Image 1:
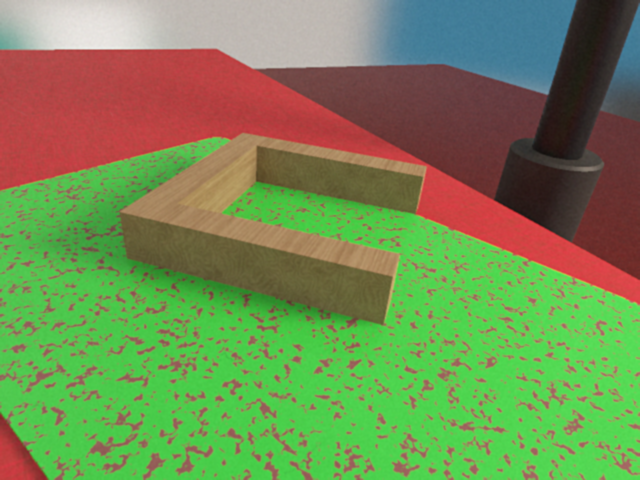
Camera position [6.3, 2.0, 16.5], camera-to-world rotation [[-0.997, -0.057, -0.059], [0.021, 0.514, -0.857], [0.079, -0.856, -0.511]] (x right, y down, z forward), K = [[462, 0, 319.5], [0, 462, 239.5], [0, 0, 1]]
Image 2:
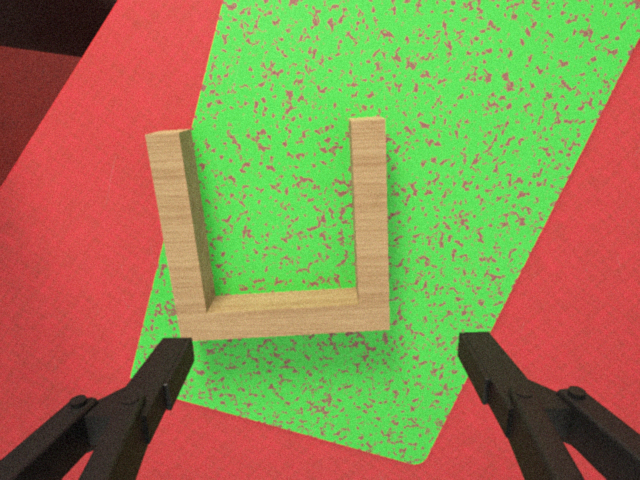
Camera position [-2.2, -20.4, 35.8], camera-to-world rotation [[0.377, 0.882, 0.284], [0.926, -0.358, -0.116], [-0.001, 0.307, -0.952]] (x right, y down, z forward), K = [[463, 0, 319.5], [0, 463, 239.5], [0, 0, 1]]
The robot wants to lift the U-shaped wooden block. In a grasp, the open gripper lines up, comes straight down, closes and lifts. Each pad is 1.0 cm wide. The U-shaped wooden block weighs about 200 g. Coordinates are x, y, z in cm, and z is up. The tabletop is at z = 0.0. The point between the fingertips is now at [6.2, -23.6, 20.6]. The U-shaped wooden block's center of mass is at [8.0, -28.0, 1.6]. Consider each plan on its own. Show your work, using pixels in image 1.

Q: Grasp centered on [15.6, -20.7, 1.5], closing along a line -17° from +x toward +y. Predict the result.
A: Open fingertips: [58, 233] and [208, 269]
Their height above the table: 1.5 cm
Way in: clear.
Between the pads: nothing. They close 0.4 cm to the side of it.
Answer: The fingers miss it, and close on air.

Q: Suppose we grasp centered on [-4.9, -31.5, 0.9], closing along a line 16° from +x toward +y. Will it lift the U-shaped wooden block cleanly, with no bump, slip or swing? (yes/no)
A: Open fingertips: [378, 203] and [484, 195]
Their height above the table: 0.9 cm
Way in: clear.
The fingers overlap it by 2.4 cm from their tips.
They only catch its edge, so the first finger pushes it aside.
Answer: no
